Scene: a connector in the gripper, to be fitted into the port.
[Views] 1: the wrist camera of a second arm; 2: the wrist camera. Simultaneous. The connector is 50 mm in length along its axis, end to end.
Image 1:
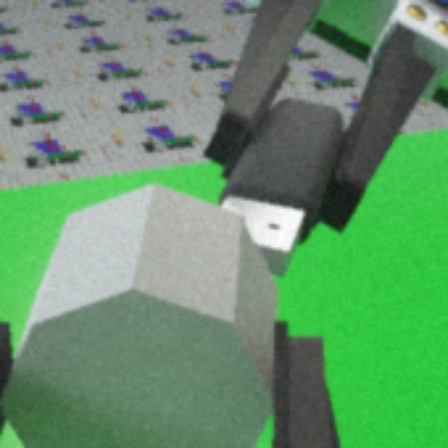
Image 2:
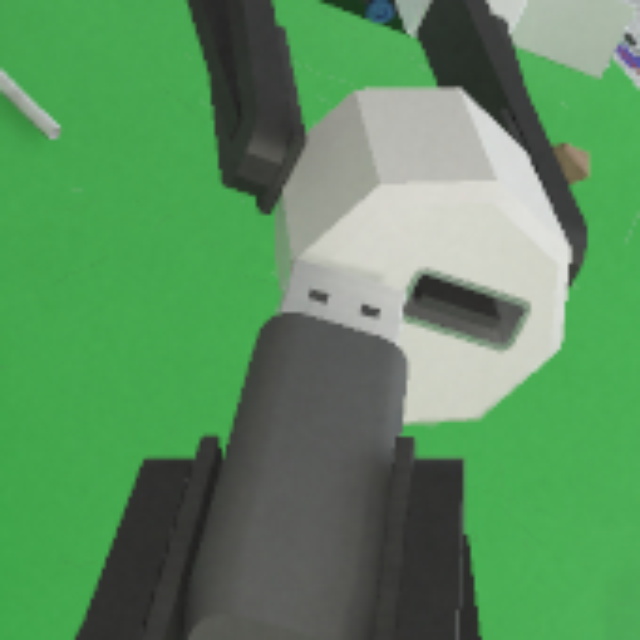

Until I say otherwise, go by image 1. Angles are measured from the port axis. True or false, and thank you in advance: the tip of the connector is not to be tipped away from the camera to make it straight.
False

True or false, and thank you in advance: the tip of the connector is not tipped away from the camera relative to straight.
True

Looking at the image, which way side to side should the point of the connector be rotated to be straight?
Right

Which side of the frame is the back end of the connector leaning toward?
Right

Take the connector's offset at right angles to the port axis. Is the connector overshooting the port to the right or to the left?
right
